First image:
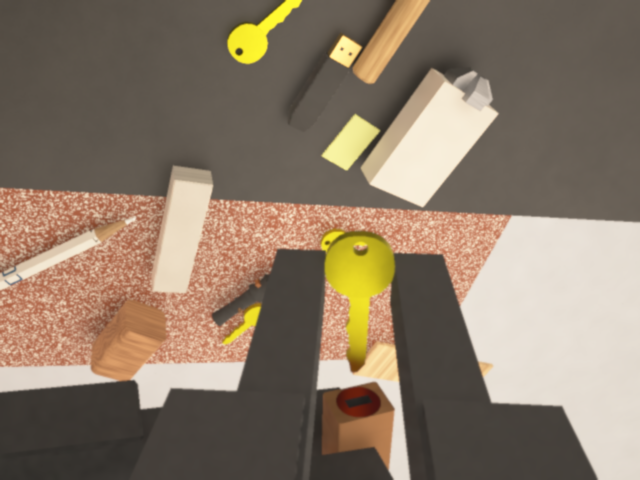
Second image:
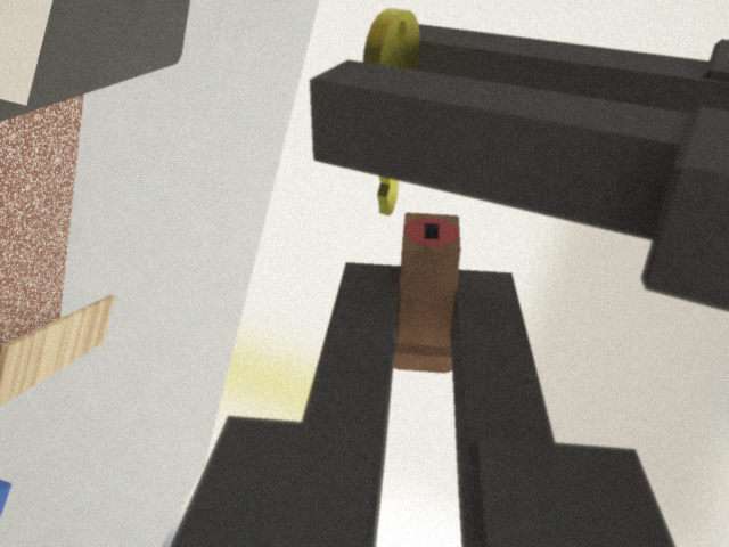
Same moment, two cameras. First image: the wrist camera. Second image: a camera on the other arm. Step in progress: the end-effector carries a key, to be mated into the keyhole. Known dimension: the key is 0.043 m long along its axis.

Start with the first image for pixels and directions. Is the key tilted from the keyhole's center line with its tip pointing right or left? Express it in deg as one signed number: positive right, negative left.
0

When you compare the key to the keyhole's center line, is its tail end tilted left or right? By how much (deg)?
0°

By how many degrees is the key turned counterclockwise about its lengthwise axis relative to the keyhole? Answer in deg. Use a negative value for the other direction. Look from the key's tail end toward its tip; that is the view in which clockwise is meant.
-23

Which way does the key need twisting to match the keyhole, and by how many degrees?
Counterclockwise, 23°

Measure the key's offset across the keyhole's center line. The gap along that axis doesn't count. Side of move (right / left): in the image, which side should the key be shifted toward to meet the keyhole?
Right

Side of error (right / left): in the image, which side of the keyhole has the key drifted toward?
Left

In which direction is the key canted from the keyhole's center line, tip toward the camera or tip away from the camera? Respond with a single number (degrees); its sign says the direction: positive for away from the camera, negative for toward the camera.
0

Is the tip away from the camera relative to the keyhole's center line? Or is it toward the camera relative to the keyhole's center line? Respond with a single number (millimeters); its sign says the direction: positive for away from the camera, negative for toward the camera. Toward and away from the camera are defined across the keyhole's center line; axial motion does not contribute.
+10.6

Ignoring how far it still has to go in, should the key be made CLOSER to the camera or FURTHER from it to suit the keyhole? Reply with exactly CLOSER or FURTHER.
CLOSER
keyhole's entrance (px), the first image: (358, 401)
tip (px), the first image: (353, 369)
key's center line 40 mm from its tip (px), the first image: (360, 244)
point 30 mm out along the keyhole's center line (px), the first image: (364, 307)
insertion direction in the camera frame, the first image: [-0.02, 0.90, 0.43]
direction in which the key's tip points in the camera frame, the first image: [-0.02, 0.90, 0.43]
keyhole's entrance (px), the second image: (431, 231)
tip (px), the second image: (386, 213)
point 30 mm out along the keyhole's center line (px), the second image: (442, 98)
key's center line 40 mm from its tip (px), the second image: (393, 27)
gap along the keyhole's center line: 2.3 mm
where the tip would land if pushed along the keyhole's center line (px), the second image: (385, 222)
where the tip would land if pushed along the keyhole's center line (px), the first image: (353, 375)

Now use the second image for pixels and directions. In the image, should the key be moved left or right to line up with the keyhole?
Right

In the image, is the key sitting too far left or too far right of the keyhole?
Left
